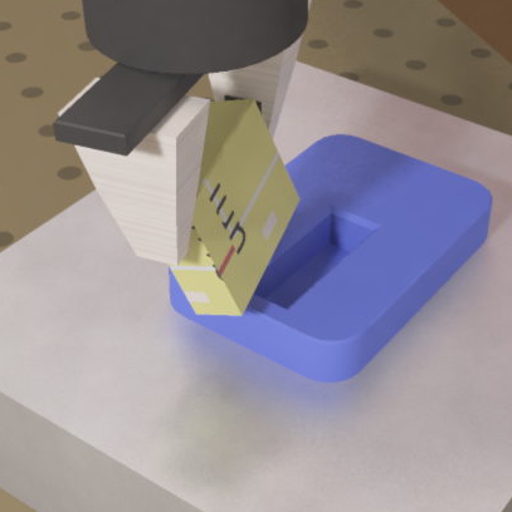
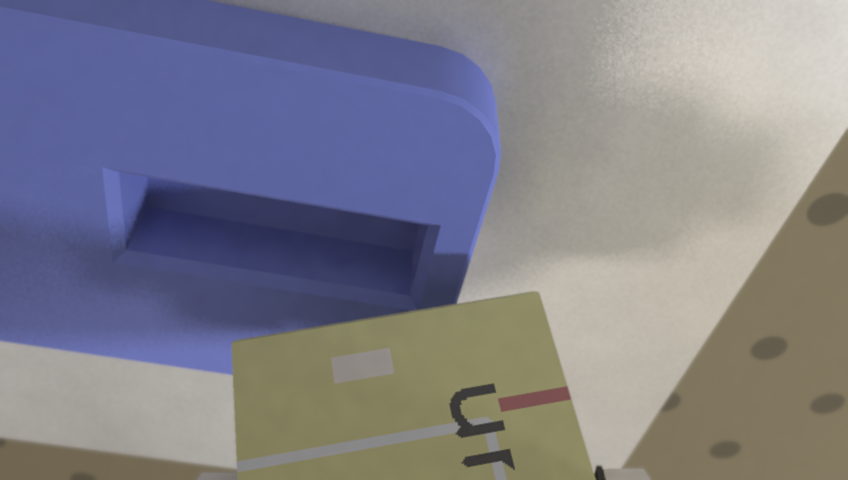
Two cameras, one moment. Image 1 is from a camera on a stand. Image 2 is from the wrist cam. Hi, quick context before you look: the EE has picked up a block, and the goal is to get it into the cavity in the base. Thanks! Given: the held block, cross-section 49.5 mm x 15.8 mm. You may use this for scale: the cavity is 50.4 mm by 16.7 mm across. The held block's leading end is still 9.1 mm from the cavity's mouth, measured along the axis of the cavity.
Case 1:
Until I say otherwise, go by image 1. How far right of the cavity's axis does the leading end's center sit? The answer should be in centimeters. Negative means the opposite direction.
-1.85
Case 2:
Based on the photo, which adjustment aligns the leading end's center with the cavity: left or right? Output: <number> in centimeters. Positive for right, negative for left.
1.85
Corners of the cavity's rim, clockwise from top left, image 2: (114, 178), (427, 231), (409, 302), (122, 256)
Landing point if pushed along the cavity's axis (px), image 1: (250, 279)
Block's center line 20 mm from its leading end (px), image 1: (226, 208)
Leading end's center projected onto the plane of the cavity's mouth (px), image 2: (393, 296)
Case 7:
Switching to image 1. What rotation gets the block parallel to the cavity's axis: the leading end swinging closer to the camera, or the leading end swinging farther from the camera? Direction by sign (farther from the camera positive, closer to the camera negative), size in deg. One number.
-4.2
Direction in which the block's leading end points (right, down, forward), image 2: [-0.18, -0.84, 0.52]
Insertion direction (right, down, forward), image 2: [0.03, -0.64, 0.77]
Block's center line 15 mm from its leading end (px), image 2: (404, 419)
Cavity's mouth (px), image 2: (271, 244)
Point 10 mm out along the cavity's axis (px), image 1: (311, 228)
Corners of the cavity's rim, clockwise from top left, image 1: (241, 283), (331, 208), (373, 226), (286, 304)
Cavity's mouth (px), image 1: (310, 254)
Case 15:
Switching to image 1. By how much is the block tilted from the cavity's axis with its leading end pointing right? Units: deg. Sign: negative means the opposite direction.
21.5
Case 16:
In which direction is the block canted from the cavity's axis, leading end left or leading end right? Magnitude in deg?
21.5° right
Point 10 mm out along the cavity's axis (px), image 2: (259, 285)
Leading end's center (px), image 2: (389, 333)
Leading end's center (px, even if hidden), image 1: (250, 256)
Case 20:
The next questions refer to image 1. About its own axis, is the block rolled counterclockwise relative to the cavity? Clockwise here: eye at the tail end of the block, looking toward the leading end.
Yes
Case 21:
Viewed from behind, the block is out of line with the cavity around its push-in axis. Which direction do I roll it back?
Clockwise
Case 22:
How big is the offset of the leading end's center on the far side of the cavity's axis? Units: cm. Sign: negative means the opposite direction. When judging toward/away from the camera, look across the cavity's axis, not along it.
-1.41
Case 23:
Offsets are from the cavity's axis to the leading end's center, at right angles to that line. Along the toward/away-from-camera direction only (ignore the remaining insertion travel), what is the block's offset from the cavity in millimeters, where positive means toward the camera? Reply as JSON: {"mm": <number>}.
{"mm": 14.1}
